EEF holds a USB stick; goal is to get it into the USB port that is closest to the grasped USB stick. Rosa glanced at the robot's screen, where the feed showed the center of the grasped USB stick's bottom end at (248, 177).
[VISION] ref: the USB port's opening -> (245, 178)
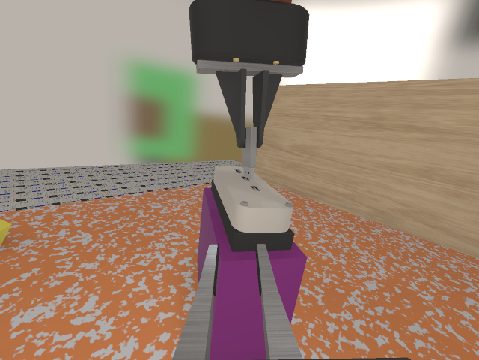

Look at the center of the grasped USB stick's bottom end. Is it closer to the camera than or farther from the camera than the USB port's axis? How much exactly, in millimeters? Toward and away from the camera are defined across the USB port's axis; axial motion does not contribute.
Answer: Unclear from this view: somewhere between 11.0 mm closer and 7.0 mm farther. A closer look or another angle would help.

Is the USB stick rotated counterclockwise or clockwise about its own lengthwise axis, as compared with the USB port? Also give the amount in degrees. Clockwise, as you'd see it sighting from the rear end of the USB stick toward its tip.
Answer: Hard to tell from this view: probably between 11° counterclockwise and 52° counterclockwise. A closer look or another angle would help.

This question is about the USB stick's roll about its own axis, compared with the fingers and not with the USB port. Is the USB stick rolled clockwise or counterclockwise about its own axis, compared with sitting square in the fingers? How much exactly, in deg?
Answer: Unclear from this view: probably between 7° counterclockwise and 47° counterclockwise. I'd look again from closer, or from another side.

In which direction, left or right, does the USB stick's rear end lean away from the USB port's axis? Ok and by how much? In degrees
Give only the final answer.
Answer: left, 7°

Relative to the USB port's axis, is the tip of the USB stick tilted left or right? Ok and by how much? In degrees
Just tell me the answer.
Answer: right, 7°

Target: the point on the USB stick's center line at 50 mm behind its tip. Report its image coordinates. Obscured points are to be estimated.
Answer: (249, 127)

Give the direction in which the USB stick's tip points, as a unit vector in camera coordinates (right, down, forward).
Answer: [0.00, 0.96, 0.28]

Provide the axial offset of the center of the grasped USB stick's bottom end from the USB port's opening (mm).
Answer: 1.4 mm

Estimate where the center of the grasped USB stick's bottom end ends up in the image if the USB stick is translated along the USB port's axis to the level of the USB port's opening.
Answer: (248, 178)

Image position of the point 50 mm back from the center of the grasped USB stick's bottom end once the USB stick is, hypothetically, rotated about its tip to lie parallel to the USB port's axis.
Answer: (255, 128)
